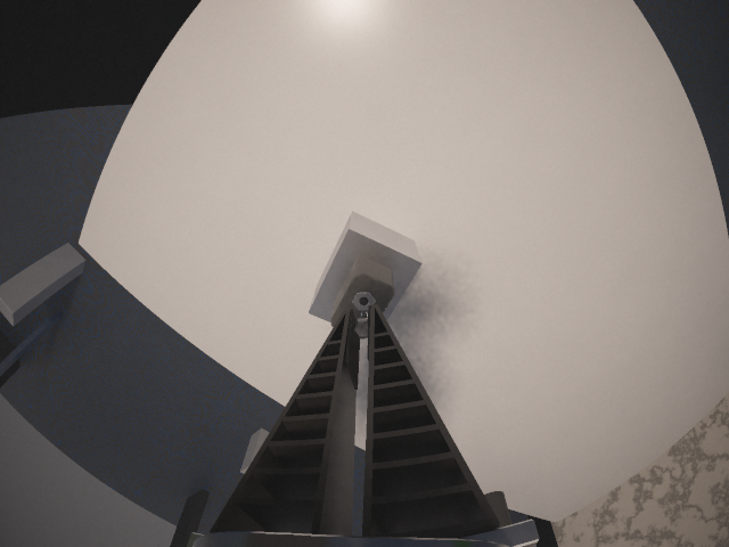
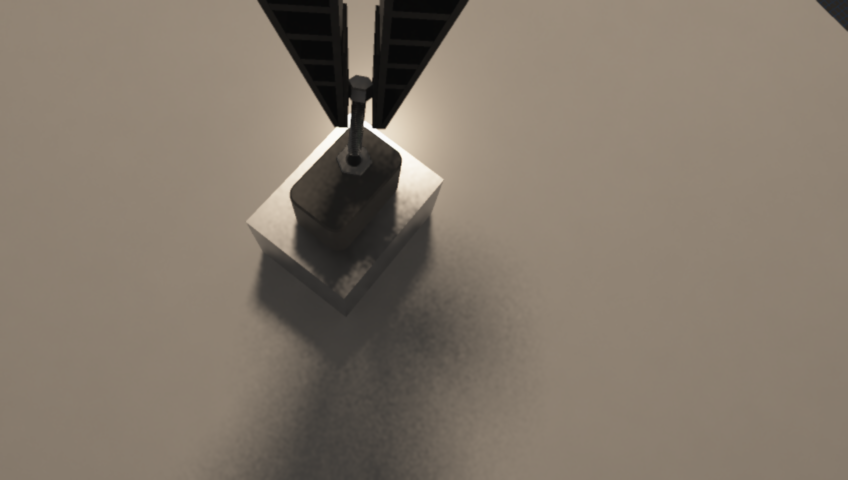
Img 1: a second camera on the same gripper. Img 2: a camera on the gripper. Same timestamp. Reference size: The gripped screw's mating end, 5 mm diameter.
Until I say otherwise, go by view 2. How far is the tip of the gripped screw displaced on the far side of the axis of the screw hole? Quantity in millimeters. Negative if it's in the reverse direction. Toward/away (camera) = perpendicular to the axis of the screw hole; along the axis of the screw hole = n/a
-2.2
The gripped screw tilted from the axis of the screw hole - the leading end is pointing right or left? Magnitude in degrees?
Left, 4°
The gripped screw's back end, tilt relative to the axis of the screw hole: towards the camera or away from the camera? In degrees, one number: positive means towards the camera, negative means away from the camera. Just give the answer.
-20
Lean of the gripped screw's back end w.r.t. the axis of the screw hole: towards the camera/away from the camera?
Away
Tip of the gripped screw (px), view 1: (364, 315)
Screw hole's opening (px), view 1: (363, 301)
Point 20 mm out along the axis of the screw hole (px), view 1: (363, 321)
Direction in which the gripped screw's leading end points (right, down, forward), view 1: [0.03, -0.09, 1.00]
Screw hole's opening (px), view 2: (354, 159)
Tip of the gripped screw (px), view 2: (354, 151)
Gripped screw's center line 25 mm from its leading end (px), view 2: (359, 93)
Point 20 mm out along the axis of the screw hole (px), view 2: (354, 133)
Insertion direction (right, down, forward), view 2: [-0.12, 0.31, 0.94]
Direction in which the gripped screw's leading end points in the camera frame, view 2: [-0.17, 0.62, 0.77]
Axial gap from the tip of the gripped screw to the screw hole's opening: 10.8 mm
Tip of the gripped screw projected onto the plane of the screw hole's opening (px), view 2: (354, 164)
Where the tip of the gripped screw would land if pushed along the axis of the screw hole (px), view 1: (364, 305)
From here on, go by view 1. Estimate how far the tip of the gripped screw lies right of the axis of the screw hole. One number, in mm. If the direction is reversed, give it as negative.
0.7
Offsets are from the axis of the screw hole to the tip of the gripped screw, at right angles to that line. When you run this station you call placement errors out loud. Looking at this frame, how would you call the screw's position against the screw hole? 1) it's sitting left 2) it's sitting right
2
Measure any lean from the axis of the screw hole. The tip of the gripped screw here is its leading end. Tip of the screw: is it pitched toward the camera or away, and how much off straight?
Away, 21°
